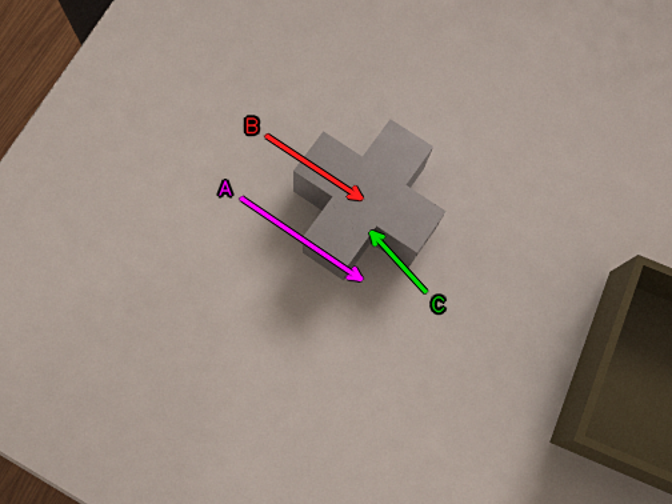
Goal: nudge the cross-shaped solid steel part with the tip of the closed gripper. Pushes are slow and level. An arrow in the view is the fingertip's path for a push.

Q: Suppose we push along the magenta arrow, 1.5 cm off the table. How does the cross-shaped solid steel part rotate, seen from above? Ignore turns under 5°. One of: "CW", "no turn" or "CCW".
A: CCW
